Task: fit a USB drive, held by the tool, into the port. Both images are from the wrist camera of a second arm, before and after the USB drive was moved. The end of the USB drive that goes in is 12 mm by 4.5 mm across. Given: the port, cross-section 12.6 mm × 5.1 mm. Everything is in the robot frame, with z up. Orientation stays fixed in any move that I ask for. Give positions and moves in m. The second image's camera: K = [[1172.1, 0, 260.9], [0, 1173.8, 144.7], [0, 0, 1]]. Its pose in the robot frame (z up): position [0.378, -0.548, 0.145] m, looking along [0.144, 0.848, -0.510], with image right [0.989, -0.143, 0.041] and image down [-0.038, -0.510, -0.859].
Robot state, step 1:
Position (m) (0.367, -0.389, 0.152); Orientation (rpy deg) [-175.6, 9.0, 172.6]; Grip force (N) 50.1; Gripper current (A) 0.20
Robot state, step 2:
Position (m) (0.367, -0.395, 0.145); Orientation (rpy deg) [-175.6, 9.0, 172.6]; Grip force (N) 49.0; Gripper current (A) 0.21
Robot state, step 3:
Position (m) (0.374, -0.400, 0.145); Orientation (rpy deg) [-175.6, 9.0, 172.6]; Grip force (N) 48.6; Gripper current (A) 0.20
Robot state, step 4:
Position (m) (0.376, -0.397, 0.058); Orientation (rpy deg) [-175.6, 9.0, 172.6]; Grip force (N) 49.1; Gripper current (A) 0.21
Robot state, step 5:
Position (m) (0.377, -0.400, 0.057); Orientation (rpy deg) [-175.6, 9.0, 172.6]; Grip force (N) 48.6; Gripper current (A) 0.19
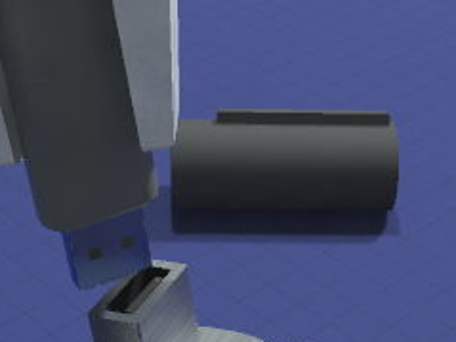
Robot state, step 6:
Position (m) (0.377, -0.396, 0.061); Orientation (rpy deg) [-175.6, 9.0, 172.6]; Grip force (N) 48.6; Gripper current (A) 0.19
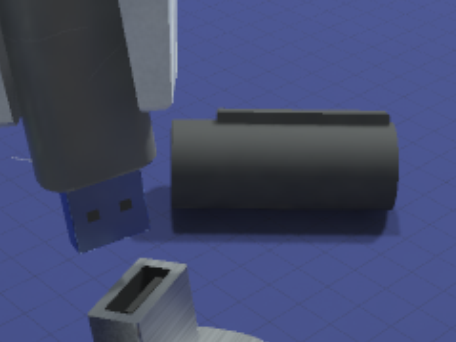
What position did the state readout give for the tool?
(0.377, -0.396, 0.061)

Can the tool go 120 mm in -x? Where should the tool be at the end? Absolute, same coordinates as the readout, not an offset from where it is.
(0.257, -0.396, 0.061)

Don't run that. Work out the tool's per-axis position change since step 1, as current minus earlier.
(0.010, -0.007, -0.091)
